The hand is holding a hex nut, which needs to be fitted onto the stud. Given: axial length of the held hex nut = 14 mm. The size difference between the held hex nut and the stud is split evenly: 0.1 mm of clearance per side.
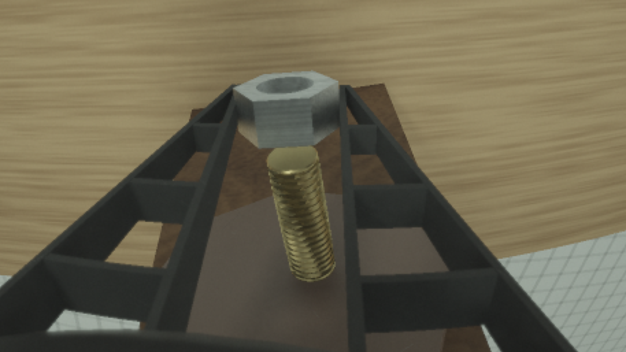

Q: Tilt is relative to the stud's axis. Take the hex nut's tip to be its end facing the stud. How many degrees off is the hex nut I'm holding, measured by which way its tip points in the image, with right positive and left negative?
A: -4°
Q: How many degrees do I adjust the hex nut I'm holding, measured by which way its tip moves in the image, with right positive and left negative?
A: 4°
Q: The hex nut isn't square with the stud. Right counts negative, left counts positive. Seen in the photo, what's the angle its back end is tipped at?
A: -4°
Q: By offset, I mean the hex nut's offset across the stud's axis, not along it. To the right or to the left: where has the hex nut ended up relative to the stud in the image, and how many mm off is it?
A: To the right, 0.7 mm
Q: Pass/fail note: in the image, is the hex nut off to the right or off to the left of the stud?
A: Off to the right
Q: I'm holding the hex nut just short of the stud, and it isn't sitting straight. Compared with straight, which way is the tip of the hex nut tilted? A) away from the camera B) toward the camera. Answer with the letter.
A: B
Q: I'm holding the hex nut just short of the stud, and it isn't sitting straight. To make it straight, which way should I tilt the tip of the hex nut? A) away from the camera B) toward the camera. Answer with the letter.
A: A
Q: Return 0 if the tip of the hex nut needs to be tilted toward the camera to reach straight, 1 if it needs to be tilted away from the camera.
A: 1
